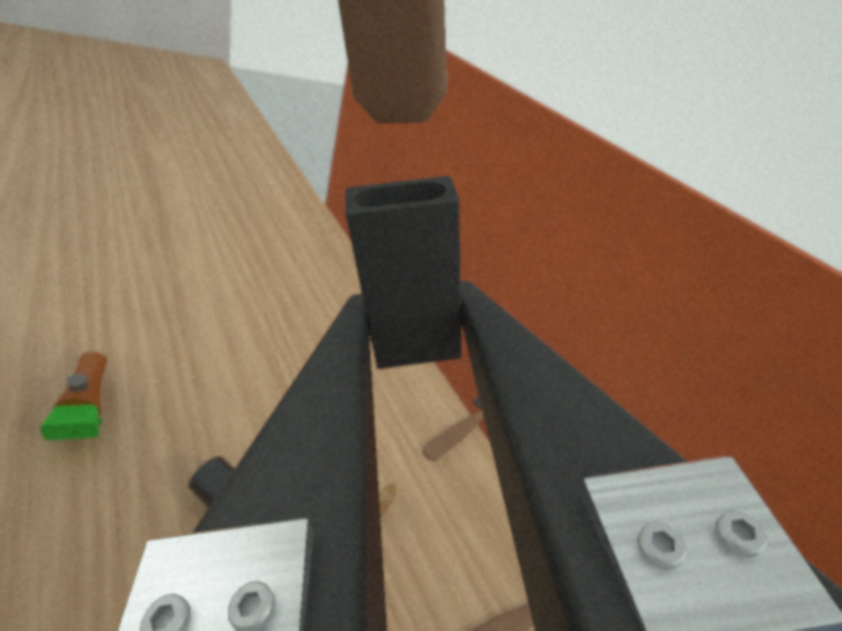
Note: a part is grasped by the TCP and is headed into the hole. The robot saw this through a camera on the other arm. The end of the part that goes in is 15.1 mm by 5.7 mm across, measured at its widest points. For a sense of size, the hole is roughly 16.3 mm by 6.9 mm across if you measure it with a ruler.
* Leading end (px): [402, 119]
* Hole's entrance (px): [400, 194]
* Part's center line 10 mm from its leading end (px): [395, 50]
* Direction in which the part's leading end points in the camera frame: [0.07, 0.74, 0.66]
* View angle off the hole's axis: 63 degrees
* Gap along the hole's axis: 11.8 mm
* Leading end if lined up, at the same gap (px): [393, 125]
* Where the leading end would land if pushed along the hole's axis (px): [408, 186]
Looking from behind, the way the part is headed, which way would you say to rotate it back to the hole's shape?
Counterclockwise.
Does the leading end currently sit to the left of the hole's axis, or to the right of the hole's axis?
Right
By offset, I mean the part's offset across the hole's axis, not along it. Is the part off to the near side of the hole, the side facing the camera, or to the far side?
far
